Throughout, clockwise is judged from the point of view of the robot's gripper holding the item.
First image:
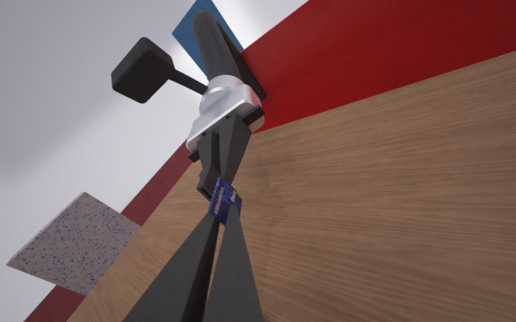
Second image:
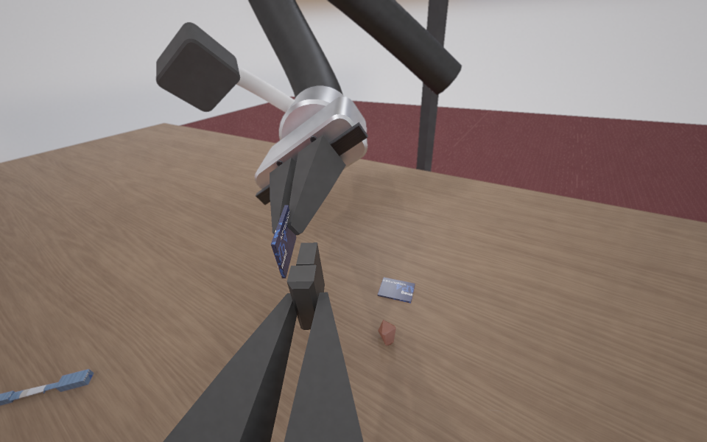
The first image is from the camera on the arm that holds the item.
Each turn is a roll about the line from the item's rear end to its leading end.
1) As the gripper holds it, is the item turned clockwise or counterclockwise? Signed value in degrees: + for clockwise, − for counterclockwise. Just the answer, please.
-31
